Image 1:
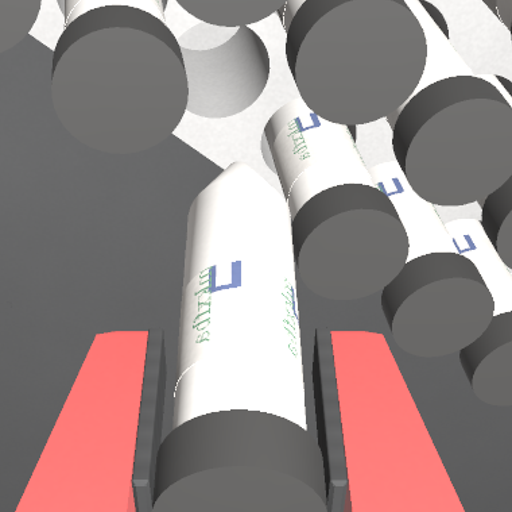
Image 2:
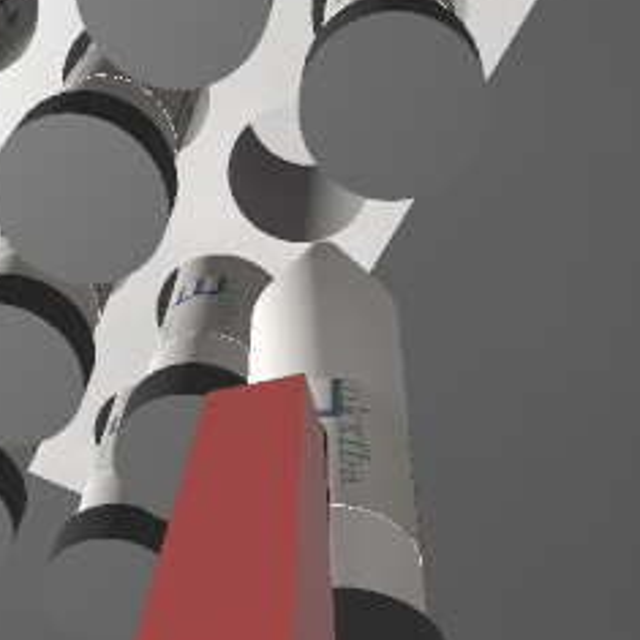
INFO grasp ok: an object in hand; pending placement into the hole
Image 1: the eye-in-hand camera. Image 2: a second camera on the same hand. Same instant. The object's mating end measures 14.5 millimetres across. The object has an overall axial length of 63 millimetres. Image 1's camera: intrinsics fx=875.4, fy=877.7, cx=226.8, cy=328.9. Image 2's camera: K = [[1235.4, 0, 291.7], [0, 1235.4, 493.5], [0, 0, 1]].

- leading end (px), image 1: (239,171)
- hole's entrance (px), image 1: (218,70)
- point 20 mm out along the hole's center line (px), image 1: (233,128)
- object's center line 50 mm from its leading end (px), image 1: (239,420)
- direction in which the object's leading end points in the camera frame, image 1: [0.01, -0.68, 0.74]
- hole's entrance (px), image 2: (299,175)
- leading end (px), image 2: (323,255)
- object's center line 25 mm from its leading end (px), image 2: (326,401)
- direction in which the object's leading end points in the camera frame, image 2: [0.01, -0.68, 0.74]
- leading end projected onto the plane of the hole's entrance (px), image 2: (330,167)
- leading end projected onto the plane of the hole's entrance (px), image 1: (218,92)
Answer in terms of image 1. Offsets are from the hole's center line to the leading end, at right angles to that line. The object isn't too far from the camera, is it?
Yes, it is.
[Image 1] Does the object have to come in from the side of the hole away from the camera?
Yes
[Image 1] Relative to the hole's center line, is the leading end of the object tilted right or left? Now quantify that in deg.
right, 7.8°
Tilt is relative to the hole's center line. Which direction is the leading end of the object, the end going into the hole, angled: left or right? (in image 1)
right
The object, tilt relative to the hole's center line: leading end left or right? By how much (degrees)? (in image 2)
left, 3.2°
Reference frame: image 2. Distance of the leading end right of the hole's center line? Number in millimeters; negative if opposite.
3.7
